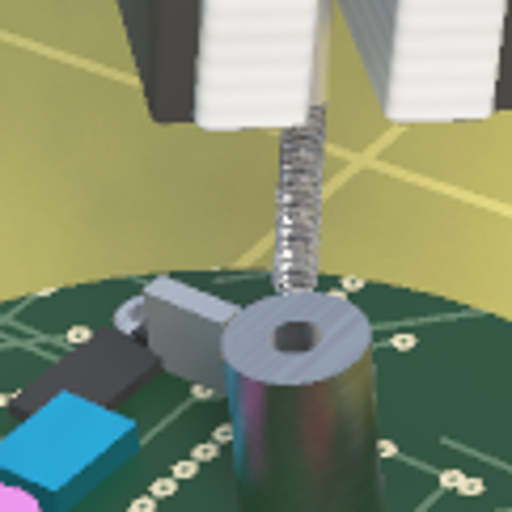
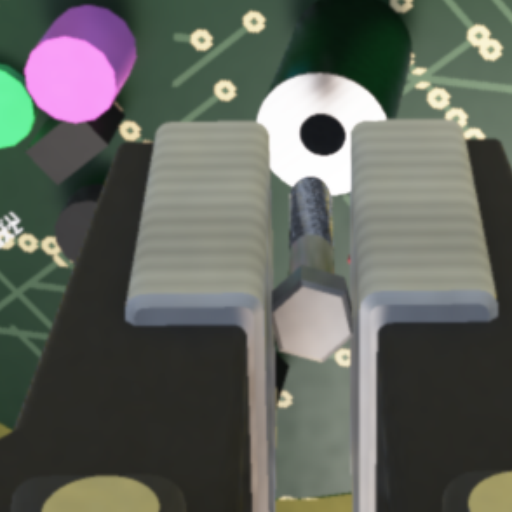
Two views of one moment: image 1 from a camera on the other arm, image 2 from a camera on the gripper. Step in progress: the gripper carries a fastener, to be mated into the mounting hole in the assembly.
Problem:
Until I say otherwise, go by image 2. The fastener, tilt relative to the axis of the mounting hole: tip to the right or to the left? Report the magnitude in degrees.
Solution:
6 deg left

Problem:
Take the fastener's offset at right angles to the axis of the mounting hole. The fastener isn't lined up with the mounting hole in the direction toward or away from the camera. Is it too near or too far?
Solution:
Too far

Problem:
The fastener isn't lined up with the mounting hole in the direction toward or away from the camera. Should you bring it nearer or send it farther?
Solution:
Nearer

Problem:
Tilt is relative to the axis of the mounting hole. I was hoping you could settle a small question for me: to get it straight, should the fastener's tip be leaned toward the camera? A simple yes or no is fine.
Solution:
Yes
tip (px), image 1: [295, 284]
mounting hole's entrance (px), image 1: [296, 337]
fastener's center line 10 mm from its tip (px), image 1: [302, 144]
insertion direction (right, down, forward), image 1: [0.02, 0.85, 0.52]
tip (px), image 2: [310, 194]
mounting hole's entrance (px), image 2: [322, 135]
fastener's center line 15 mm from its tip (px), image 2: [311, 264]
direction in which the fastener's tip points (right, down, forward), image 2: [-0.01, -0.30, 0.95]
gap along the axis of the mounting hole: 5.9 mm
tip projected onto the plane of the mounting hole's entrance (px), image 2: [322, 158]
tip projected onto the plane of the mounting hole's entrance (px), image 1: [301, 354]

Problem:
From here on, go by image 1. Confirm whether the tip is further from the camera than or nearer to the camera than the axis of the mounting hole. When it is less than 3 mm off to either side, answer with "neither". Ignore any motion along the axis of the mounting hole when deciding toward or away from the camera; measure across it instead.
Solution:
neither

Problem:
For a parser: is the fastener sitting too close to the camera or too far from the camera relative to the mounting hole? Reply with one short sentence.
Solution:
It is too close to the camera.
